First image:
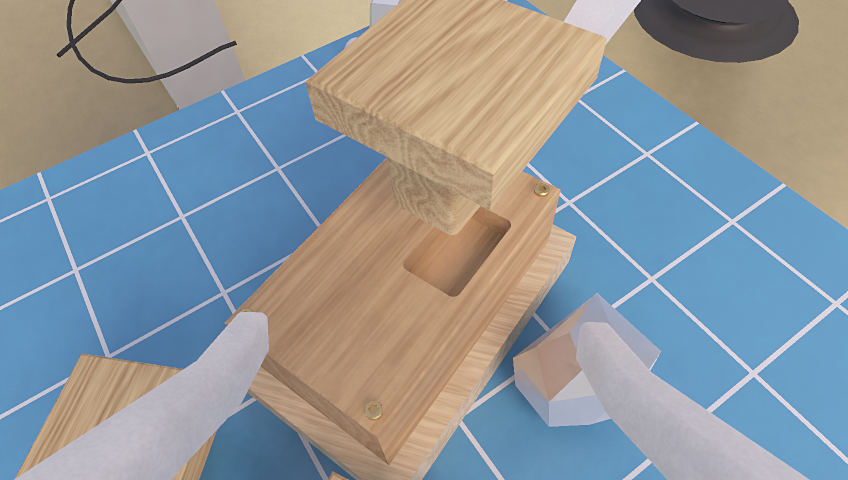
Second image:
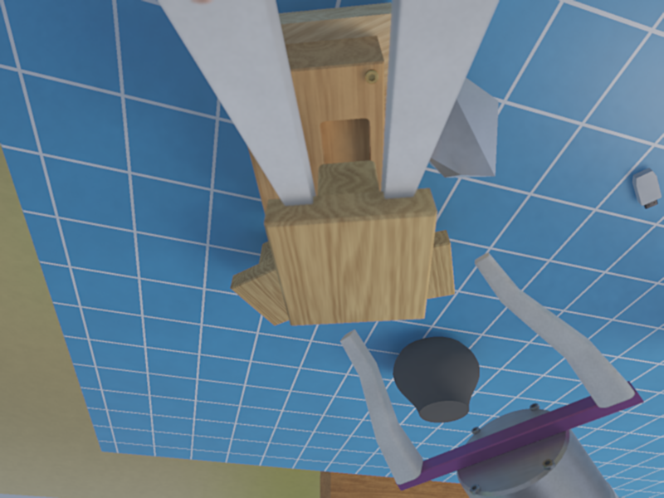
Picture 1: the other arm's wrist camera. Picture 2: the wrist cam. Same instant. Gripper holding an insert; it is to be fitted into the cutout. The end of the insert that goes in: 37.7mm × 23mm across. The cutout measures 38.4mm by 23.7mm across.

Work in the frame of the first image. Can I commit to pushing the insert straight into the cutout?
Yes. It's lined up and straight, so guide it straight in.
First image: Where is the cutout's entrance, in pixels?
(457, 244)
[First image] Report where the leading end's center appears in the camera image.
(457, 178)
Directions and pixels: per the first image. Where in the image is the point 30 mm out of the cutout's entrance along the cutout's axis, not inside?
(458, 191)
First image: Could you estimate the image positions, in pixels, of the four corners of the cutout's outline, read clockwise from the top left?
(460, 195), (513, 223), (455, 299), (399, 266)
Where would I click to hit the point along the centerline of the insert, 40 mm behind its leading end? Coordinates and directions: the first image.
(458, 73)
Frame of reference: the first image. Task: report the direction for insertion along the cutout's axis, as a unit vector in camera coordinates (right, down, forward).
[0.05, 0.56, 0.83]
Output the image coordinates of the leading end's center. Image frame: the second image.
(349, 200)
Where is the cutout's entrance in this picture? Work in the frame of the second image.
(346, 156)
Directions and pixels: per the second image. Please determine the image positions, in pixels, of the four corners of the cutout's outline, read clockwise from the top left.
(319, 121), (370, 117), (371, 186), (326, 190)
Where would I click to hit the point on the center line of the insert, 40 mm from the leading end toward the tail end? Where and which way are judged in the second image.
(353, 267)
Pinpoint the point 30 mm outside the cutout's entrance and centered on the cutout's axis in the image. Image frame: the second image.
(349, 191)
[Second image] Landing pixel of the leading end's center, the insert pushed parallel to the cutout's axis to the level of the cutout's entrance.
(346, 156)
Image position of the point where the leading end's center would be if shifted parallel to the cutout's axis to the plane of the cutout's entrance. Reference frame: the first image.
(457, 244)
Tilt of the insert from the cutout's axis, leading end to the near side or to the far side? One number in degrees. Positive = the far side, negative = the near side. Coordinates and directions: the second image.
0
